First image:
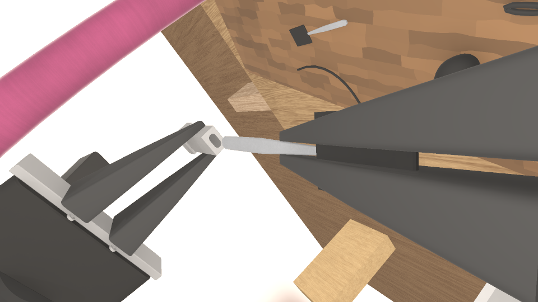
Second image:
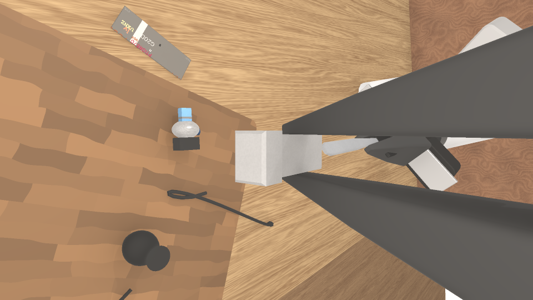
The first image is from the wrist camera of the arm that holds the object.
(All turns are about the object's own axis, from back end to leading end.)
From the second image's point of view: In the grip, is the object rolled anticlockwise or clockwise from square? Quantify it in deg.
Clockwise, 4°
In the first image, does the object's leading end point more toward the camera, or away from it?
Away
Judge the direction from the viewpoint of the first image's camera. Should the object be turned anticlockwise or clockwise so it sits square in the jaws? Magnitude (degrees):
Clockwise, 4°
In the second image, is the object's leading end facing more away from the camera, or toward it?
Toward
